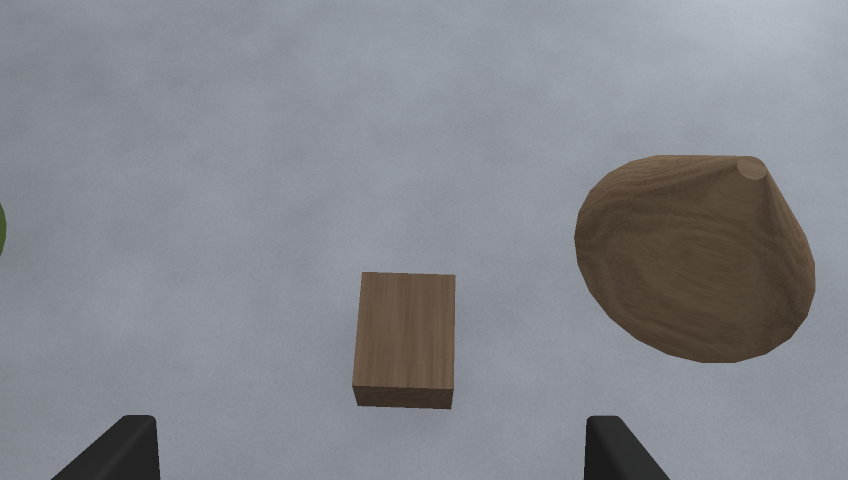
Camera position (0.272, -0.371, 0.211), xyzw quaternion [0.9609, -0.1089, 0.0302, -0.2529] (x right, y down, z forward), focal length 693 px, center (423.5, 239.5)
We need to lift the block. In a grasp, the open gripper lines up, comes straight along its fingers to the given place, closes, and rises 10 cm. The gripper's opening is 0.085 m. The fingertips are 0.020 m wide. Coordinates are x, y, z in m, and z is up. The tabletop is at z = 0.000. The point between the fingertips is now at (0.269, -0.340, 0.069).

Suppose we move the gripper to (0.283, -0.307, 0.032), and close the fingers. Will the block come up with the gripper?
No.
